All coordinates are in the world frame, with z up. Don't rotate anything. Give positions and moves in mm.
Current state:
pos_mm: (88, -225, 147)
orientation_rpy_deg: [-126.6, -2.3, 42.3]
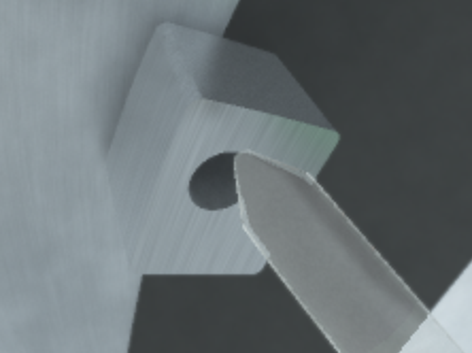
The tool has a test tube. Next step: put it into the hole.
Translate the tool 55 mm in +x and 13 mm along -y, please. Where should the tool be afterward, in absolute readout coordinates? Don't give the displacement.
(143, -238, 147)
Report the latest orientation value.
[-126.6, -2.3, 42.3]
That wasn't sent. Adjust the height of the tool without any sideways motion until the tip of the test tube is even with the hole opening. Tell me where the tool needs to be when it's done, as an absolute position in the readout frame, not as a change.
(88, -225, 134)
